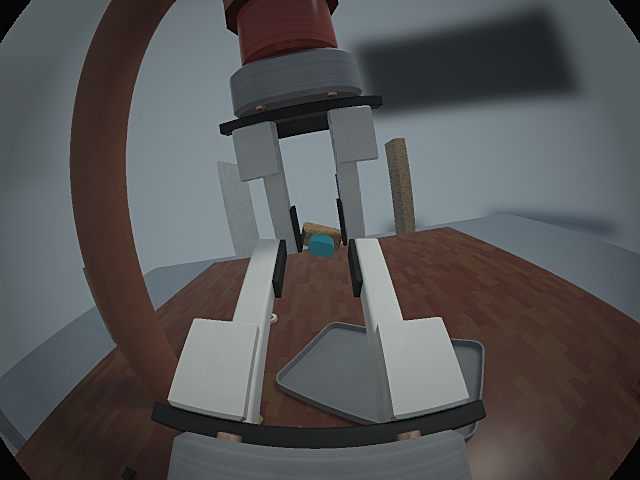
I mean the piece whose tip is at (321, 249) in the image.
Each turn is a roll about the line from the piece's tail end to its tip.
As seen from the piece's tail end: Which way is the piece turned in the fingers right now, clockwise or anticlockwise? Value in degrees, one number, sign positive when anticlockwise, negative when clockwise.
22

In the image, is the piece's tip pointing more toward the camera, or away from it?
Toward
